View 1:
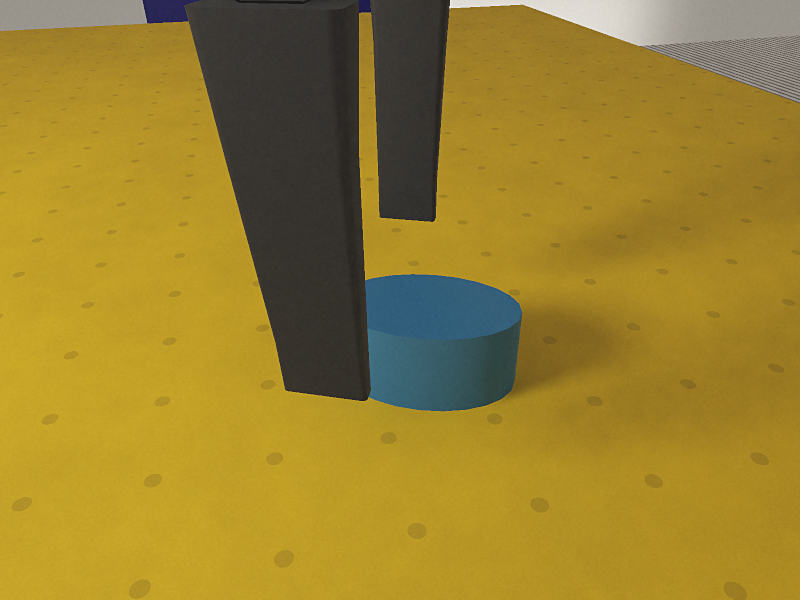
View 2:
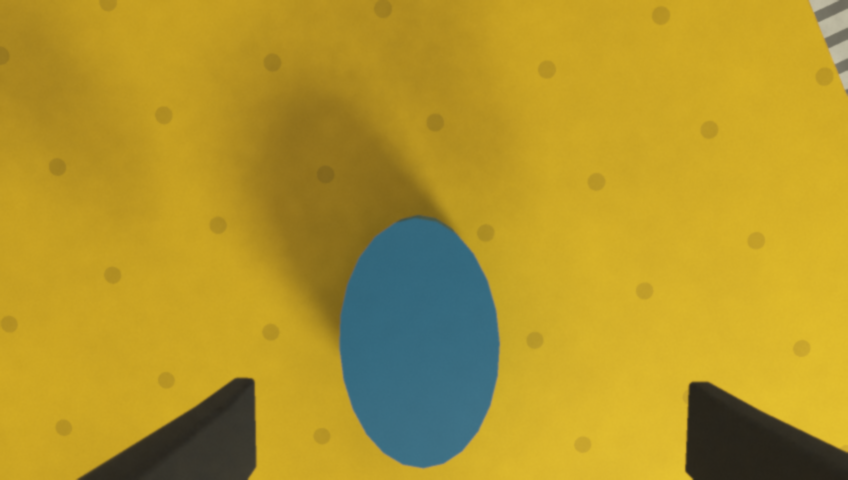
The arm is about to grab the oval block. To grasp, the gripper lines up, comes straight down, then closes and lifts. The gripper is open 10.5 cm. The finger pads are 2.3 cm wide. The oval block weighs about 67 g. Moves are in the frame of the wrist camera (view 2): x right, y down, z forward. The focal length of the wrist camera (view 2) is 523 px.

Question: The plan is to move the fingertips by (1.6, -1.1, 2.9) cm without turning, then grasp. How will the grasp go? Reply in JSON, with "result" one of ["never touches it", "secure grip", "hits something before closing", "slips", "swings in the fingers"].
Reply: {"result": "secure grip"}

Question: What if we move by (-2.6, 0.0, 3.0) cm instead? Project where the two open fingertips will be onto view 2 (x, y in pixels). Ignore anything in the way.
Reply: (200, 389) and (548, 392)

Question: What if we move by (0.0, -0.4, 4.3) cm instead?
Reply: (297, 365) and (619, 367)

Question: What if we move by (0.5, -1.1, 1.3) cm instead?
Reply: (289, 365) and (680, 369)

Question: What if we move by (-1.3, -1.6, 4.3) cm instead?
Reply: (257, 330) and (579, 332)

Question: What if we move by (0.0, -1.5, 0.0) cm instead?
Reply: (255, 362) and (686, 365)

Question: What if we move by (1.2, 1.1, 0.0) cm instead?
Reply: (303, 470) and (734, 474)
